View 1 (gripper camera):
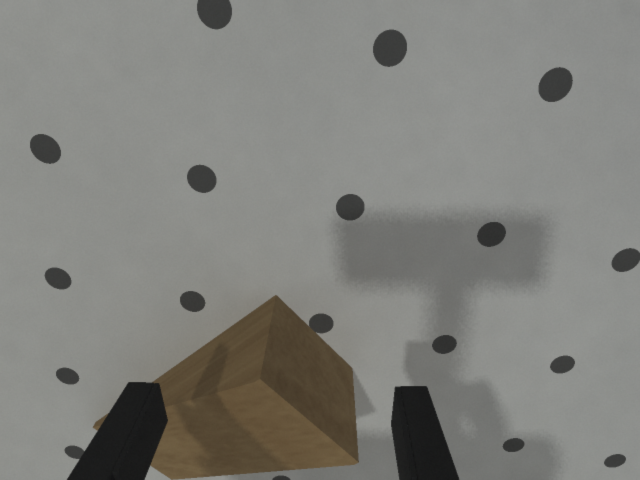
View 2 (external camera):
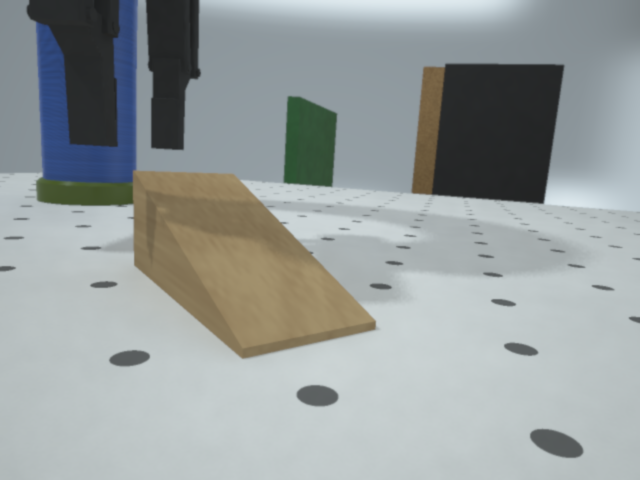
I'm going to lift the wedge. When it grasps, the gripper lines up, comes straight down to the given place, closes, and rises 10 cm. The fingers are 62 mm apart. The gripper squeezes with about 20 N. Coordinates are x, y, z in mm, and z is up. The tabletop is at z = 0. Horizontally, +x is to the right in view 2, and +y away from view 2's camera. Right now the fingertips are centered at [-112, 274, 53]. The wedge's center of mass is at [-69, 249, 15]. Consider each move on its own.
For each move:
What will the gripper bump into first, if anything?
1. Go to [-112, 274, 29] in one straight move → Nothing
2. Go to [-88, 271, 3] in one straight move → The wedge
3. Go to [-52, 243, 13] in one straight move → The wedge
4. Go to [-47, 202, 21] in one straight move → The wedge
